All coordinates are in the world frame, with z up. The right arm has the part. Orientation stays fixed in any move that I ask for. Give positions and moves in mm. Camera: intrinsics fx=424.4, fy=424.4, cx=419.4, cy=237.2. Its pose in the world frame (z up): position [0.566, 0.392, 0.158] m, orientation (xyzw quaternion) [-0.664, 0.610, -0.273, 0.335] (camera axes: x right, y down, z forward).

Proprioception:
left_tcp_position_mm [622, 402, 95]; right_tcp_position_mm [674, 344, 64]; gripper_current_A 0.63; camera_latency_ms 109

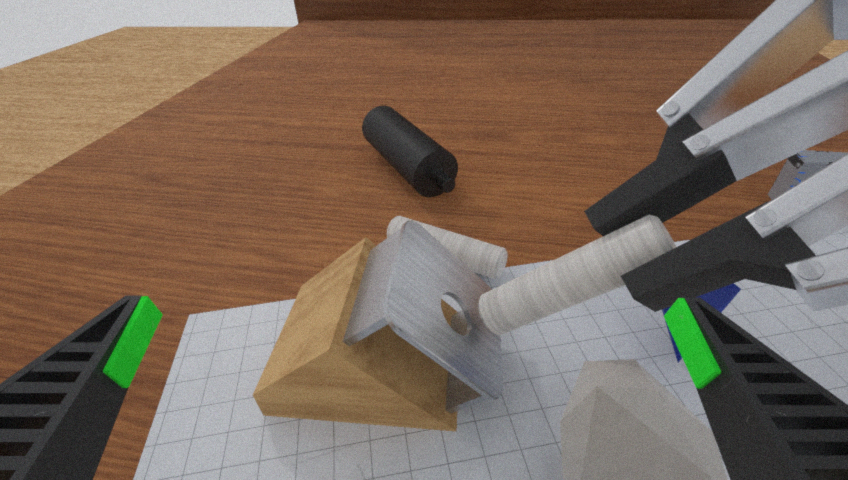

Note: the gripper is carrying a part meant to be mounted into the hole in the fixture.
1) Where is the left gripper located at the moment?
[622, 402, 95]
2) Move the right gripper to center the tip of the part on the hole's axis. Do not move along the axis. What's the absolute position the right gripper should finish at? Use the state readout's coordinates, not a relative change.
[669, 353, 74]
